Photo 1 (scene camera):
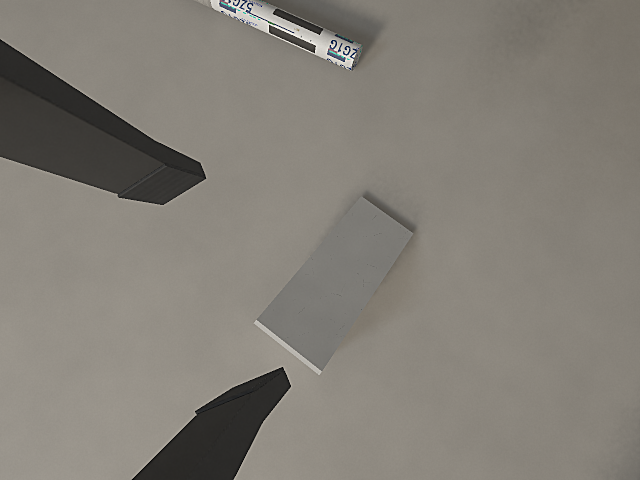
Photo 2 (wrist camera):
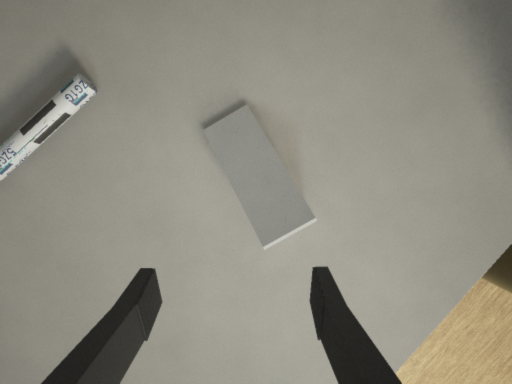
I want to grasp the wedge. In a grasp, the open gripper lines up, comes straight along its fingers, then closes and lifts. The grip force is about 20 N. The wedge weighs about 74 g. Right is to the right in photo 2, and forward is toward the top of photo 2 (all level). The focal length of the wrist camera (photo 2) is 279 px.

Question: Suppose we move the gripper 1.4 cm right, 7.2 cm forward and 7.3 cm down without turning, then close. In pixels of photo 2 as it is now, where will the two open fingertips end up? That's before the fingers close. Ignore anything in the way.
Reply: (219, 124) and (313, 123)

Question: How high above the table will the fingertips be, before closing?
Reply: 3.8 cm

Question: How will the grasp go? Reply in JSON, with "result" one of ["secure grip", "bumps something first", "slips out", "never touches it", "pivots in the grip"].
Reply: {"result": "never touches it"}
